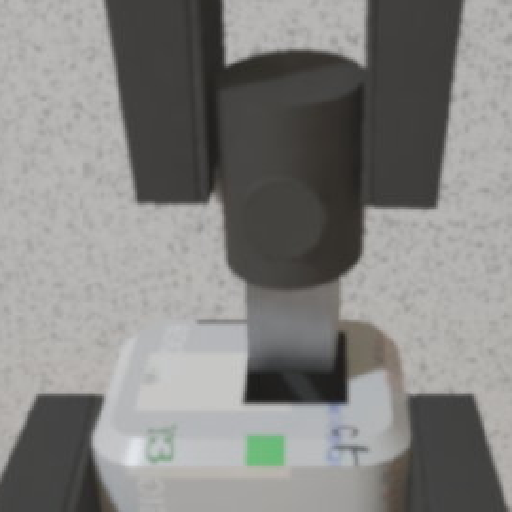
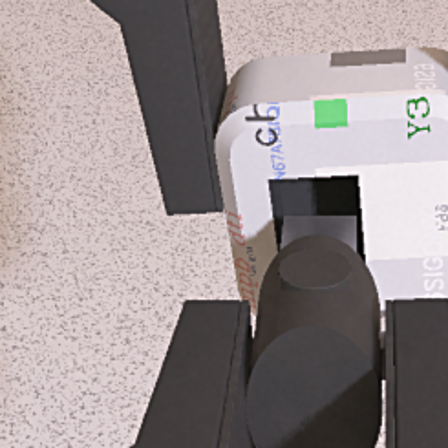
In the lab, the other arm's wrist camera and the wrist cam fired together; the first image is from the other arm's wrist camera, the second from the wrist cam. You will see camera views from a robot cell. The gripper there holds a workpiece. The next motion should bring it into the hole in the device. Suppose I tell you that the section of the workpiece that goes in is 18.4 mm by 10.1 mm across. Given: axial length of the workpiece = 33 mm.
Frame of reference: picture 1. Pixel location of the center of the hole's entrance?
(296, 365)
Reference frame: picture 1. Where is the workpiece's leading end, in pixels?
(297, 341)
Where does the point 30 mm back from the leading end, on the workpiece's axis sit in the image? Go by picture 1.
(291, 99)
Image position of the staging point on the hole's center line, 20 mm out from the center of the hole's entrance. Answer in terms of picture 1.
(294, 210)
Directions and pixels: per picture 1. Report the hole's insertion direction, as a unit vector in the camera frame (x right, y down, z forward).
[0.00, 0.85, 0.53]
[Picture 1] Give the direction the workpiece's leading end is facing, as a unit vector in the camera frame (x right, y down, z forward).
[0.01, 0.84, 0.54]
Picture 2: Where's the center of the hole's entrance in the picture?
(320, 241)
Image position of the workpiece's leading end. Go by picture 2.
(321, 267)
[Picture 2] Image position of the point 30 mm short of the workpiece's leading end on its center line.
(315, 398)
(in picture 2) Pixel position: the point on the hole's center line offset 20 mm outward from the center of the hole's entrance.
(314, 322)
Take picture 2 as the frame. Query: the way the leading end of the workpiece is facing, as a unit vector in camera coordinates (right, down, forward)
[-0.01, -0.62, 0.78]
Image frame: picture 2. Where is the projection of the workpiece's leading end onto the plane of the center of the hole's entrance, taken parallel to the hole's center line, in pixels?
(322, 261)
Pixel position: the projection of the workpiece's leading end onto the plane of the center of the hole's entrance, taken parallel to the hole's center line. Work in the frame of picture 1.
(297, 353)
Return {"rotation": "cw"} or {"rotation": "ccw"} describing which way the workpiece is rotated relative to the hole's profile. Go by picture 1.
{"rotation": "cw"}
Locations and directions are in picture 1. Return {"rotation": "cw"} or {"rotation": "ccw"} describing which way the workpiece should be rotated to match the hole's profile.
{"rotation": "ccw"}
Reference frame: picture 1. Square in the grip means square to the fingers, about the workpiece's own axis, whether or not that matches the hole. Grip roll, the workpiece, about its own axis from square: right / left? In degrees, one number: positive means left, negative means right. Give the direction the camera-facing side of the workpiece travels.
1
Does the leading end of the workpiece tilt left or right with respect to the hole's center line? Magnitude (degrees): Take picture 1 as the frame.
Right, 1 deg
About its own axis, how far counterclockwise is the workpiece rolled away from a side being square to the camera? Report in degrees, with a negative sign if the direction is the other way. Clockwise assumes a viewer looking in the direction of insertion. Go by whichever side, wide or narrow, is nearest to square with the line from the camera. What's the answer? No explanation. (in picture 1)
-6
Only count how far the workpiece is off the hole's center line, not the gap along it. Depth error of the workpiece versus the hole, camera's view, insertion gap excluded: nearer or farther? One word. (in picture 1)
farther
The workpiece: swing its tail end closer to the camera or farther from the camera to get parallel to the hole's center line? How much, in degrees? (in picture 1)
0 deg
